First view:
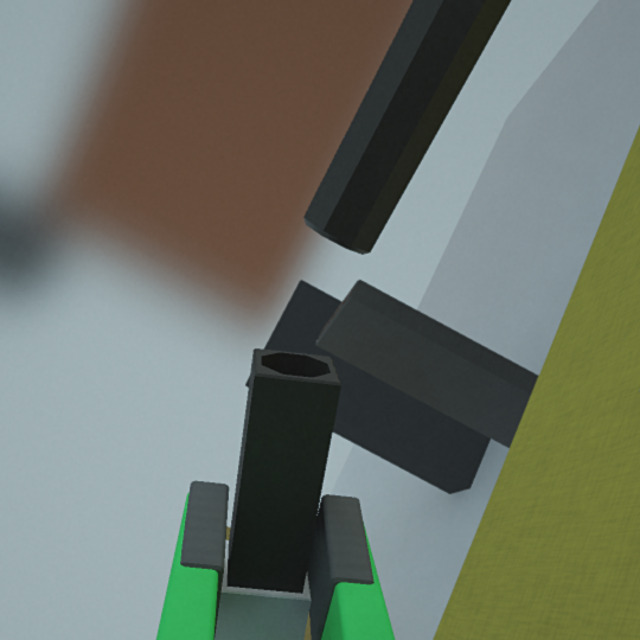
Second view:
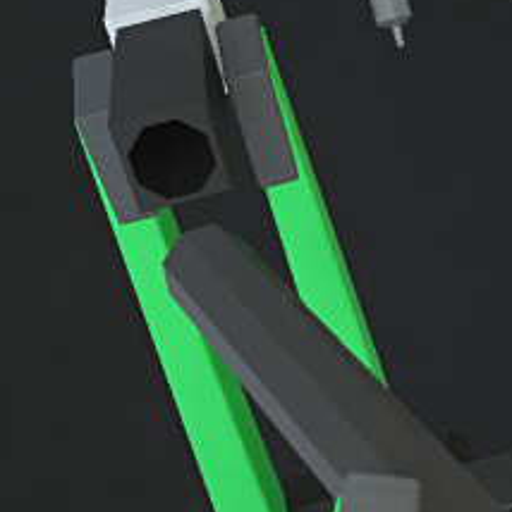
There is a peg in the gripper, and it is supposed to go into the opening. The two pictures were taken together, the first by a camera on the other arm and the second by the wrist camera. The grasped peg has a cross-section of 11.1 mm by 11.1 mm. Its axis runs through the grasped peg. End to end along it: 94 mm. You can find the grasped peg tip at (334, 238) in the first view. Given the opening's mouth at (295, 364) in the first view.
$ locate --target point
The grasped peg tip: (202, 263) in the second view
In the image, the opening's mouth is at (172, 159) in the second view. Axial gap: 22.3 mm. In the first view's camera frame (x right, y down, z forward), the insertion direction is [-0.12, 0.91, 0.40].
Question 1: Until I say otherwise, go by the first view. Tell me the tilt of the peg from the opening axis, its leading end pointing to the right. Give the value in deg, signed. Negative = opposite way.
-19
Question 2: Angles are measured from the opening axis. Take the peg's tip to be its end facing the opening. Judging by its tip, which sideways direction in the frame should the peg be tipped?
Right
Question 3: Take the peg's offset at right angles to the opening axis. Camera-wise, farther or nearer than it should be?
Nearer
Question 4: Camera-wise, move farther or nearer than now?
Farther
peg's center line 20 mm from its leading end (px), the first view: (404, 106)
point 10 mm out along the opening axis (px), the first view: (304, 307)
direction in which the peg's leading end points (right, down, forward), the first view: [-0.44, 0.81, 0.40]
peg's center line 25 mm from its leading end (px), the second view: (276, 345)
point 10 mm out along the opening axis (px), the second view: (172, 189)
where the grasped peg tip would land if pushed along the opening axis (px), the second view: (199, 191)
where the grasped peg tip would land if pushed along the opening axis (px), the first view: (311, 377)
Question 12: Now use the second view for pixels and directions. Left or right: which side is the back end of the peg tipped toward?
Right
